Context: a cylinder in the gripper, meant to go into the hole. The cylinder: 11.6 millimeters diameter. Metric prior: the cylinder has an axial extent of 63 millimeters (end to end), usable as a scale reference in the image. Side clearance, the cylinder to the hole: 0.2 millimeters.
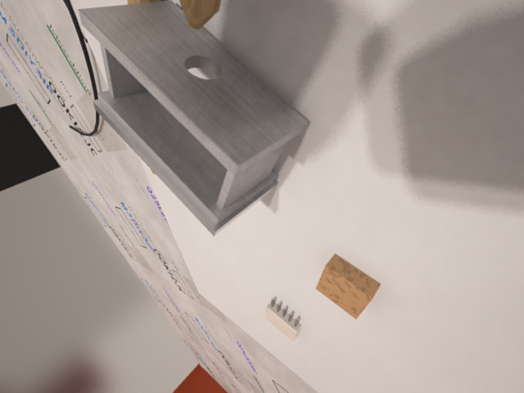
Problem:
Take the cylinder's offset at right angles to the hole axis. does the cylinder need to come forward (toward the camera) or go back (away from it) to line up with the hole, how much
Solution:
forward, 3.7 mm
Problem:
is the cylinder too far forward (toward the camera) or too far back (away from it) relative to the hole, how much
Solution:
too far back, 3.7 mm
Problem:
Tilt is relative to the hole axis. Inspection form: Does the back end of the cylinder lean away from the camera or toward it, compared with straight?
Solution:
The back end leans 3.2° away from the camera.
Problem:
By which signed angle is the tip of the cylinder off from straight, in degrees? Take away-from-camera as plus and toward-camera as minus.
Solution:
-3.2°
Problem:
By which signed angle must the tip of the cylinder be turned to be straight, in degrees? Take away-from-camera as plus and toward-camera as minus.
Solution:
+3.2°
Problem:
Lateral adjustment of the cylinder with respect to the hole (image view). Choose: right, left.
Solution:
Right
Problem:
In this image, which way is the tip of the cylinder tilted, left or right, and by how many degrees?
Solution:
Left, 4.3 degrees
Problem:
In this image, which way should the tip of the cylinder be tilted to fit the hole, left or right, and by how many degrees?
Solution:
Right, 4.3 degrees
